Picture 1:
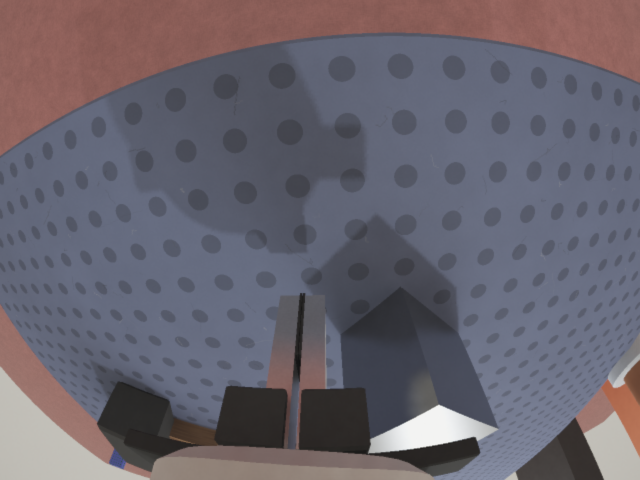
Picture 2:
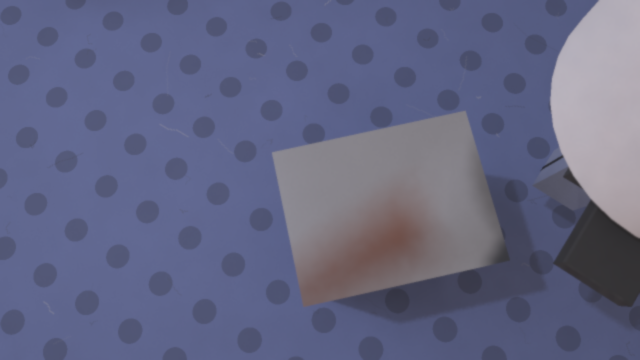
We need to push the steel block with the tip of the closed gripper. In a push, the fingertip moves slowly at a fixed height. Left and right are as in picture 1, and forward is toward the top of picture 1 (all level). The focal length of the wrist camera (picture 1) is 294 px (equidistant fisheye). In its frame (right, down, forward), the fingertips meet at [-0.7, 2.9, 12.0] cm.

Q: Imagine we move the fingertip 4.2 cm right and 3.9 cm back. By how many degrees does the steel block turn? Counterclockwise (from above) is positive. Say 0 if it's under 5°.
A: 0
